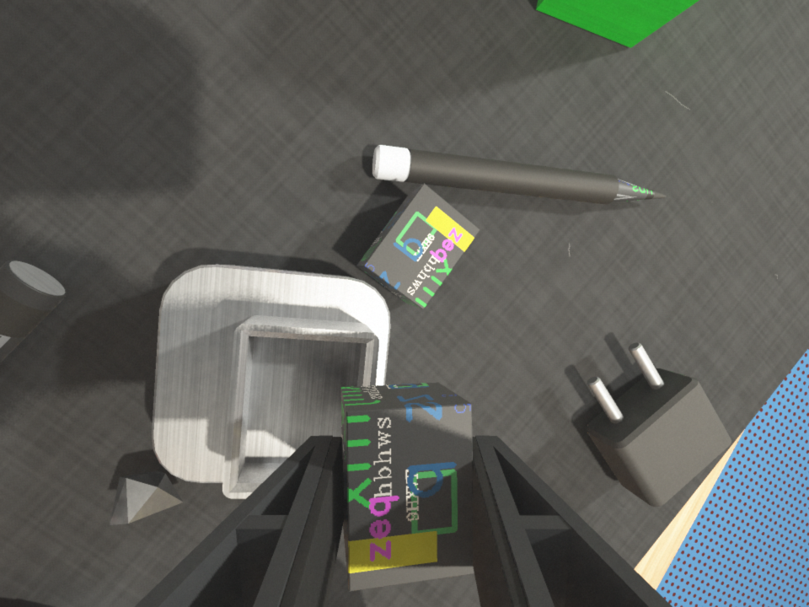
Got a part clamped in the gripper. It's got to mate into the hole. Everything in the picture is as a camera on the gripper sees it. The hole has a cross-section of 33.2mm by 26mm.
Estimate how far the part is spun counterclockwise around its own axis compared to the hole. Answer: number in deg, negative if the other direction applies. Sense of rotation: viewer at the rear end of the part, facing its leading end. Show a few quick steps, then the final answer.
Across its leading end, its midline runs from [341, 455] to [439, 447]
Matched to the hole, that would run from [341, 450] to [438, 452]
So it's rolled about 6° counterclockwise
Answer: 6
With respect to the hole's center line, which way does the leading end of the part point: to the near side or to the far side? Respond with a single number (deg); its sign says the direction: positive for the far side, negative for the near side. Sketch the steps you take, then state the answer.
If it were straight, the part would be seen about 26° from end-on
It's seen about 21° from end-on
Its rear end leans 26 - 21 = 5° to the near side, so its leading end points to the far side
Answer: 5
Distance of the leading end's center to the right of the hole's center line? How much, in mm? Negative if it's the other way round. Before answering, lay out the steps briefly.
Leading end at [391, 451], hole at [303, 414]
Gap along the axis ≈ 12.3 mm
Pushed straight in, it lands at [382, 429]
Its miss has a component of 75.0 px right
Scale that way ≈ 4.45 px/mm
Offset = 75.0 / 4.45 = 16.9 mm
Answer: 16.9
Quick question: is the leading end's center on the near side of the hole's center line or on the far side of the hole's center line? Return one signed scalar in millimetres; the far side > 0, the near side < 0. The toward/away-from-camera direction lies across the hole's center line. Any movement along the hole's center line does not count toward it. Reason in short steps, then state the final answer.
Leading end at [391, 451], hole at [303, 414]
Gap along the axis ≈ 12.3 mm
Pushed straight in, it lands at [382, 429]
Its miss has a component of 33.0 px to the far side
Scale that way ≈ 4.21 px/mm
Offset = 33.0 / 4.21 = 7.8 mm
Answer: 7.8
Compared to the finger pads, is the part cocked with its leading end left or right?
left
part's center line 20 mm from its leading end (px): [411, 493]
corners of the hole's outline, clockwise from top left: [247, 337], [367, 344], [354, 485], [236, 486]
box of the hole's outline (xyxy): [236, 337, 367, 486]
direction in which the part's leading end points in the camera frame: [-0.19, 0.01, 0.98]
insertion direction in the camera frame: [-0.21, -0.08, 0.97]
